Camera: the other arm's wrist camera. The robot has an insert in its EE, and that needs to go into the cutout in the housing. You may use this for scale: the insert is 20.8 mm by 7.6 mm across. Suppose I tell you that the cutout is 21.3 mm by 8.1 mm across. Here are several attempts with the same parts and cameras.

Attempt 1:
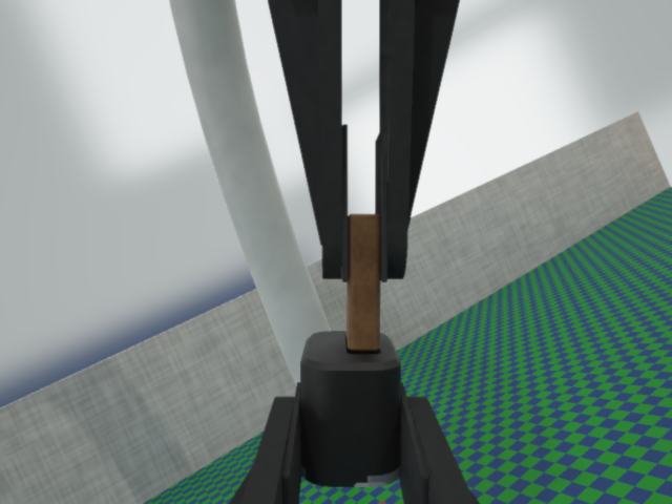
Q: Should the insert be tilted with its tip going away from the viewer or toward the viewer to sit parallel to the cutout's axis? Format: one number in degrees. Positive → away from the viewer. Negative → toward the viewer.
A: 0.0
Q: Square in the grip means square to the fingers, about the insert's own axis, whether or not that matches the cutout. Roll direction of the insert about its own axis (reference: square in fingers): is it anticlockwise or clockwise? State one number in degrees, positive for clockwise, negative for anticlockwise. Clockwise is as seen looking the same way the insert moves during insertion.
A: 0.0
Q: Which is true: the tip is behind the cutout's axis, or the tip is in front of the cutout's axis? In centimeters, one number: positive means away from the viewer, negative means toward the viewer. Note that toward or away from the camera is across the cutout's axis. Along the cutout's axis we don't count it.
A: 0.00
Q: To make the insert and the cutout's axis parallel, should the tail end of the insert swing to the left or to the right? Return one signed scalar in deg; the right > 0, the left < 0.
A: 0.0
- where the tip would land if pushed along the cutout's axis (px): (361, 343)
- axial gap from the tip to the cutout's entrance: 0.06 cm

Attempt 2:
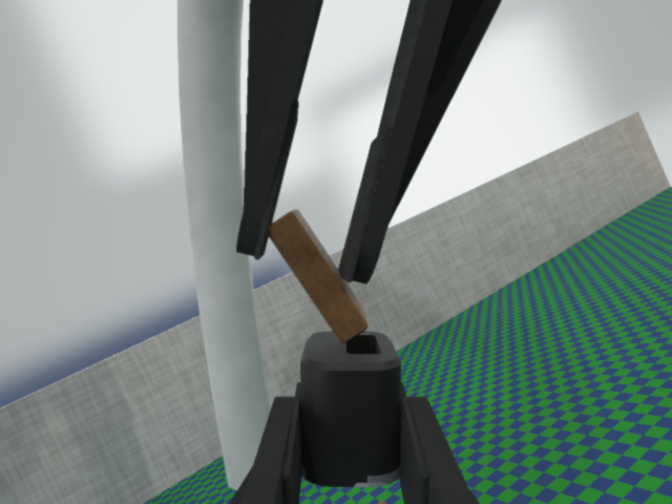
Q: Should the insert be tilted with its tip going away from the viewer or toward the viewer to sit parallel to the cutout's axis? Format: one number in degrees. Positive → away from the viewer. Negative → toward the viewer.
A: -6.0
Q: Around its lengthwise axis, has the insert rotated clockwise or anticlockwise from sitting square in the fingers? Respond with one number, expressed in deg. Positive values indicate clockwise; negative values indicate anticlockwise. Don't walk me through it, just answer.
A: 5.5
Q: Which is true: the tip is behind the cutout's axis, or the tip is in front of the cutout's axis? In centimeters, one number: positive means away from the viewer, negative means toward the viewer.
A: -0.27
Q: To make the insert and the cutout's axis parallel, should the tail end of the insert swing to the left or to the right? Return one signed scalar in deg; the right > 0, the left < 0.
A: 33.1
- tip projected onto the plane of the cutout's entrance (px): (353, 346)
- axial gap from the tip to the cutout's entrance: 0.52 cm

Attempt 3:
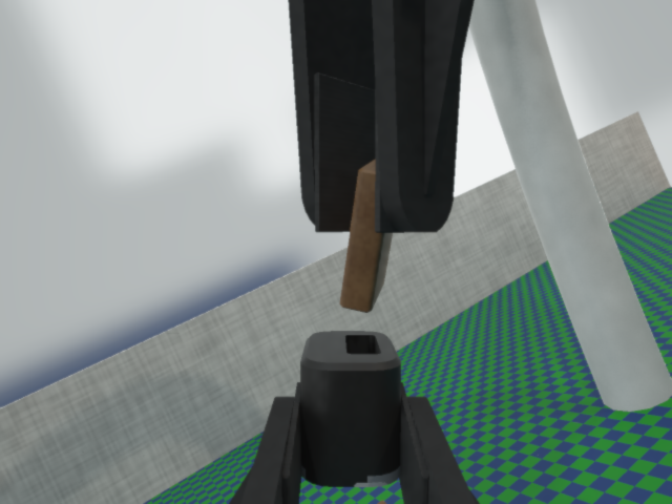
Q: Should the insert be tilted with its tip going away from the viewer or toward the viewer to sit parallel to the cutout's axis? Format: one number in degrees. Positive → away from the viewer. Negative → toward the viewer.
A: -15.8
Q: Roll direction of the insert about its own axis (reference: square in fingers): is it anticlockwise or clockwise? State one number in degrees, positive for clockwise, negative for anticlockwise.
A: -29.6
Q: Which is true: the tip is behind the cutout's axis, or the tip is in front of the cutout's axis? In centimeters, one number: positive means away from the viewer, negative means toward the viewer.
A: -0.32
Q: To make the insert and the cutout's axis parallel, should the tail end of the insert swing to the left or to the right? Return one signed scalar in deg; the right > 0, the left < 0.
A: -8.2
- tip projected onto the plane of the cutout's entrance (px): (362, 346)
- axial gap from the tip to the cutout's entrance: 1.29 cm

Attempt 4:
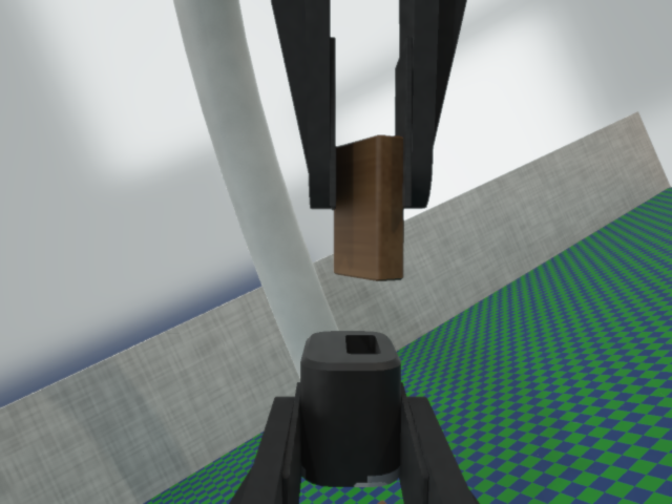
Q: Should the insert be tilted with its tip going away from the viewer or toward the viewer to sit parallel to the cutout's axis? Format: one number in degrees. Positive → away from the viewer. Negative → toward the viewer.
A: 0.0
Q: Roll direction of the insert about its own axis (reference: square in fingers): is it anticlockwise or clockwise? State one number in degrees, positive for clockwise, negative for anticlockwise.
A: -29.6
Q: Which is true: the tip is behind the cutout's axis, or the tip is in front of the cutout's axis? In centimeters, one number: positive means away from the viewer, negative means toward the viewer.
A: -0.64
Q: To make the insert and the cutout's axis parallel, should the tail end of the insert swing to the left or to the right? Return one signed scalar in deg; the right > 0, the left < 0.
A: 0.0
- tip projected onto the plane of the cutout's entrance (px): (366, 349)
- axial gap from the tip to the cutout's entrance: 1.75 cm

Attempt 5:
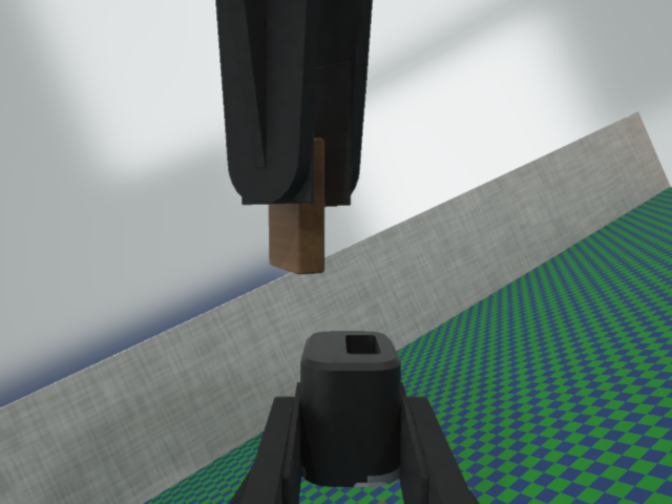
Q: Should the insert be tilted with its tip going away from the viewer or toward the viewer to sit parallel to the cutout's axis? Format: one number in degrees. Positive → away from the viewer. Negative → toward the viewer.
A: -3.4
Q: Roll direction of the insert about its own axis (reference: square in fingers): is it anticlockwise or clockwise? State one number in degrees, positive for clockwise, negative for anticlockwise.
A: 30.3
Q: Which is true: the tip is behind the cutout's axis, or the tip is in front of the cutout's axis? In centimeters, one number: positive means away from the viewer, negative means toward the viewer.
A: 0.25
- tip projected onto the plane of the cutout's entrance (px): (295, 341)
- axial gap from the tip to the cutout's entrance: 1.87 cm

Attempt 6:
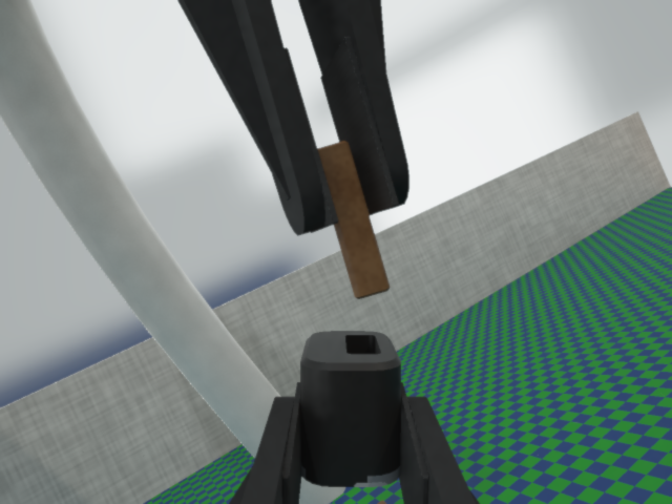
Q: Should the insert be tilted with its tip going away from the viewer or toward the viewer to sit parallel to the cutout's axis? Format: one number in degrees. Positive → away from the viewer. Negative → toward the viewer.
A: 0.1
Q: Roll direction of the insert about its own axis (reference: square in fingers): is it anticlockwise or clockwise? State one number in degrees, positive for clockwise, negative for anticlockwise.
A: 16.8
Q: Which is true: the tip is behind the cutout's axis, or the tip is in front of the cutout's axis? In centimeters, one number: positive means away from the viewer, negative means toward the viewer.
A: -1.36
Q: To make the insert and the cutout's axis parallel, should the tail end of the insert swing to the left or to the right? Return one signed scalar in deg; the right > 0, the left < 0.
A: 16.4
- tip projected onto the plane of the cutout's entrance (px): (370, 357)
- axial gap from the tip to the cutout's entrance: 1.53 cm

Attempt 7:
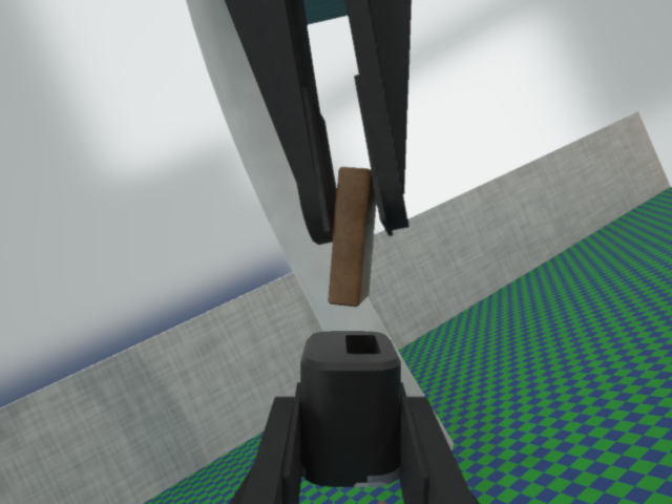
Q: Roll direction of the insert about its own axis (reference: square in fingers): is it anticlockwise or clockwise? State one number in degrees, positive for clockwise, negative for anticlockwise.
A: 0.8
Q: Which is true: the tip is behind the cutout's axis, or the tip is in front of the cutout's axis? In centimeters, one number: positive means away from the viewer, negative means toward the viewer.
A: -0.09
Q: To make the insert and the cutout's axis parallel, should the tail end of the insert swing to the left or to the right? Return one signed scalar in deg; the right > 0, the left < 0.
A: -4.7
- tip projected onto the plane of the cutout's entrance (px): (349, 344)
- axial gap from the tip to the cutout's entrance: 1.11 cm

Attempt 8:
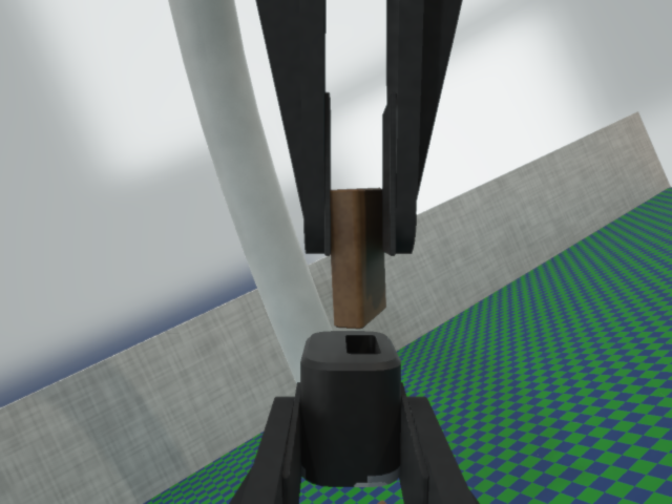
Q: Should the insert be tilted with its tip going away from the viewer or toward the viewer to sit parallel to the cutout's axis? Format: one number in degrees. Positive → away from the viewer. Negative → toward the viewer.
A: -4.6
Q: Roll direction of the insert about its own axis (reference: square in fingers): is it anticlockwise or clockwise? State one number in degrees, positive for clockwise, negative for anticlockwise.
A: 21.2
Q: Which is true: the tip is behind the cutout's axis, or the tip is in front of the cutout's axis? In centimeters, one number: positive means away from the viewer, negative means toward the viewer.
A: -0.19
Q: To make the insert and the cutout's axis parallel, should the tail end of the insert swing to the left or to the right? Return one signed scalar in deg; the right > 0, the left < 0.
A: 2.5
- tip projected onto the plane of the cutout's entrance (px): (361, 345)
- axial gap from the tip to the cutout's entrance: 0.70 cm
